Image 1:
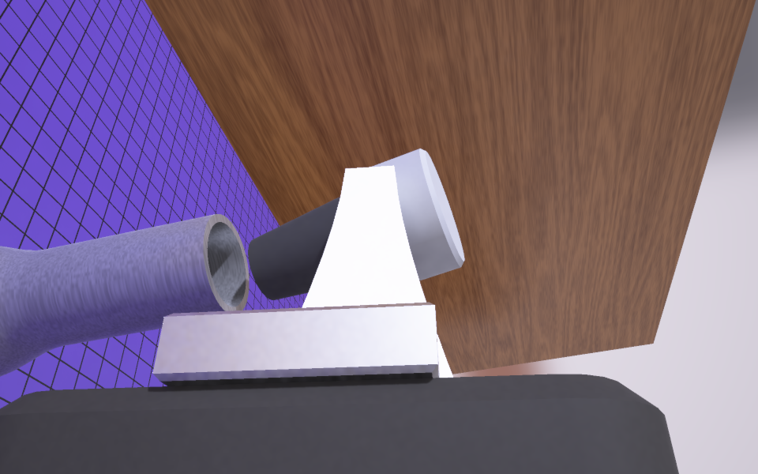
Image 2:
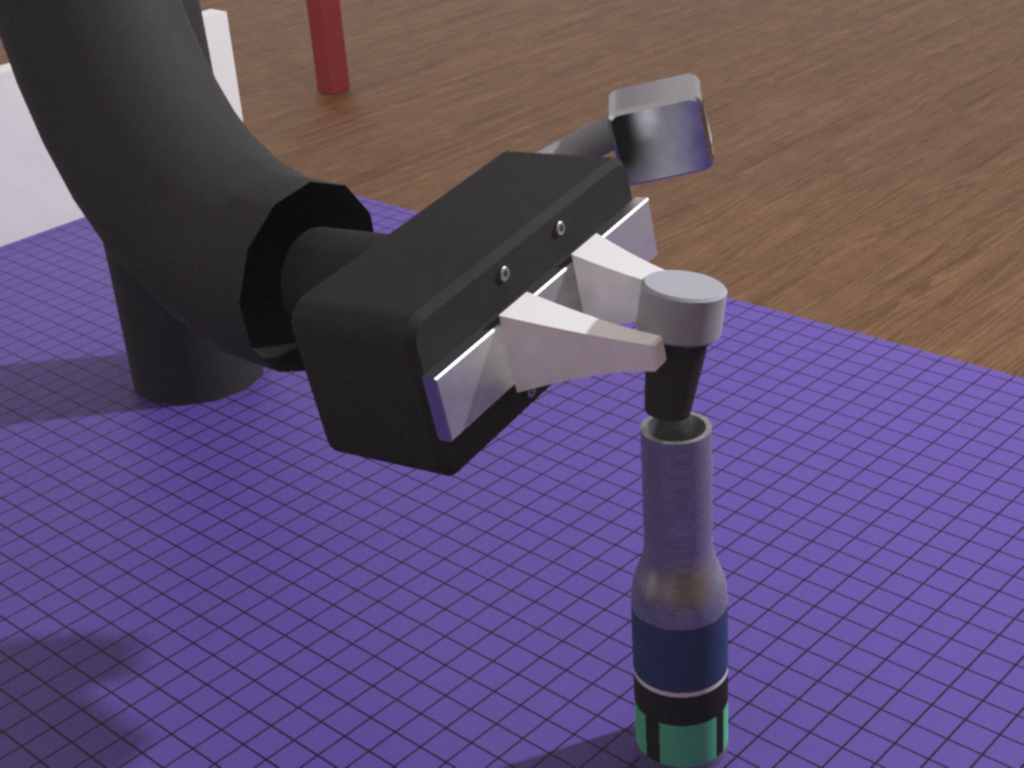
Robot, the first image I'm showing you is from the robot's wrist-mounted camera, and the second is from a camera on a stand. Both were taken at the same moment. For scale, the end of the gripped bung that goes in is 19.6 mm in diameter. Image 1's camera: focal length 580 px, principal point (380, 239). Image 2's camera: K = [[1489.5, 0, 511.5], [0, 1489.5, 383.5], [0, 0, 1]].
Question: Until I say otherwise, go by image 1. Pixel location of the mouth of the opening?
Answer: (228, 264)
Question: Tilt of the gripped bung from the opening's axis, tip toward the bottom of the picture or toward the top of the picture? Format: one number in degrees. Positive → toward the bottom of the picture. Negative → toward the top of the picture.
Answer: 8.1
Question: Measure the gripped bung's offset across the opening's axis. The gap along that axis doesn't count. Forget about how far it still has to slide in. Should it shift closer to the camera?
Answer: Yes
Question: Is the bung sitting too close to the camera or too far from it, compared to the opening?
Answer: Too far
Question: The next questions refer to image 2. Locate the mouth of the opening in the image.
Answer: (675, 426)
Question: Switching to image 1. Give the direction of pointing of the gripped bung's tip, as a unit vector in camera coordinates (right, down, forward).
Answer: [-0.93, 0.32, 0.20]
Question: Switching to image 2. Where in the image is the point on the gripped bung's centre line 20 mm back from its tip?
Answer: (674, 355)
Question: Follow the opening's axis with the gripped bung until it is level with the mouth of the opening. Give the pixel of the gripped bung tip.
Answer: (667, 431)
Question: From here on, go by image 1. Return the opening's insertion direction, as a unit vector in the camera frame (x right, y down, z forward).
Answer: [-0.97, 0.19, 0.15]
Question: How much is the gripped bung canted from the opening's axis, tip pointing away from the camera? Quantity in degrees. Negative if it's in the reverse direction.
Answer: 3.2
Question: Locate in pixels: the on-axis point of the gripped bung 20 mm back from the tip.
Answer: (342, 242)
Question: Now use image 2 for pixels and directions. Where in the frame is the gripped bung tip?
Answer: (667, 411)
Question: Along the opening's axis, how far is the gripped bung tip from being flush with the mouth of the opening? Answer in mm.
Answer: 8 mm
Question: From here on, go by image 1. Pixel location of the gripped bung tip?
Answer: (264, 269)
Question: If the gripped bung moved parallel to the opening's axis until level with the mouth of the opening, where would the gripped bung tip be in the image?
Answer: (234, 275)
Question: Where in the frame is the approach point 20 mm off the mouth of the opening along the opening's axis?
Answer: (310, 248)
